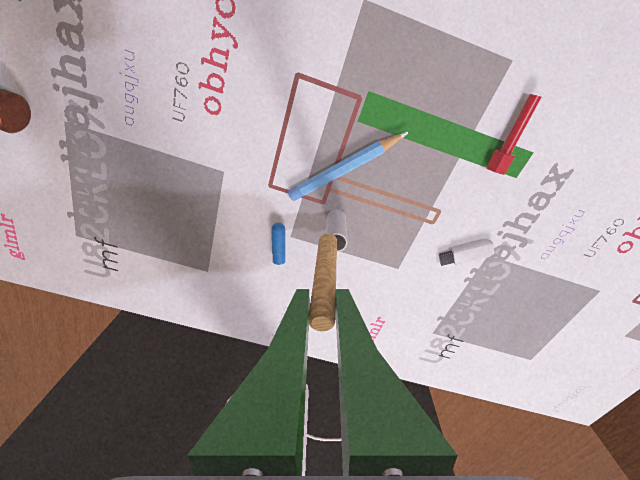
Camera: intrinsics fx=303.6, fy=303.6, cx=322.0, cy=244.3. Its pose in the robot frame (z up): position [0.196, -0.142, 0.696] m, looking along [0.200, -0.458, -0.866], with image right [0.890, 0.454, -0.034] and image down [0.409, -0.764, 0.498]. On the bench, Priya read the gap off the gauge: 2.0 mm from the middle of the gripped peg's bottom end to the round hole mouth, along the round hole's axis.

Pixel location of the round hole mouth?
(336, 242)
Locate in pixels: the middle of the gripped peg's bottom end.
(328, 240)
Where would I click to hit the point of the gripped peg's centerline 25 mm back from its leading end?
(326, 256)
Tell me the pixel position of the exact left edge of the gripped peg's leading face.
(321, 240)
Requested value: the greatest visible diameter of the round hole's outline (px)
19
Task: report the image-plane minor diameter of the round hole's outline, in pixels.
16
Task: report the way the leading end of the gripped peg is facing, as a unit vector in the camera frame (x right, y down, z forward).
[0.05, -0.47, 0.88]
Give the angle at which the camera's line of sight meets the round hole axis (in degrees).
30
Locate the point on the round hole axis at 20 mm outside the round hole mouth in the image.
(336, 256)
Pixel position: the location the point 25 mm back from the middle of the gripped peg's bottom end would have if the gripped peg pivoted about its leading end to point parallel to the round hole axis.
(327, 257)
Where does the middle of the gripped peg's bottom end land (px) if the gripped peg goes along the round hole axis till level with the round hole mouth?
(328, 239)
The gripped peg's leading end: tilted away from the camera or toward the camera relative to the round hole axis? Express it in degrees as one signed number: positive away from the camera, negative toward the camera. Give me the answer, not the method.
2
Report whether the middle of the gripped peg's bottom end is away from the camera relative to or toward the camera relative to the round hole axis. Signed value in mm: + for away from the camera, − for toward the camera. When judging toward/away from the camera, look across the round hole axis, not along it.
-3.3
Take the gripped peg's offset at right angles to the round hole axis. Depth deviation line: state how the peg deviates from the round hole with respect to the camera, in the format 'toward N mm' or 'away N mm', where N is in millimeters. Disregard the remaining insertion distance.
toward 3.3 mm
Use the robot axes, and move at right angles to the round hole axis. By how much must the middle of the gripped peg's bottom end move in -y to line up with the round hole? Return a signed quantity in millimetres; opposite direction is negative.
-0.1
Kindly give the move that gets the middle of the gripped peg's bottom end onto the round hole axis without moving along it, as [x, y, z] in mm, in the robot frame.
[7.4, 0.1, 0.0]
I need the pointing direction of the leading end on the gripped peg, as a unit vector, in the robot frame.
[0.03, -0.02, -1.00]
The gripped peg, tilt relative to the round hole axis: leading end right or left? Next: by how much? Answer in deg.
1° right
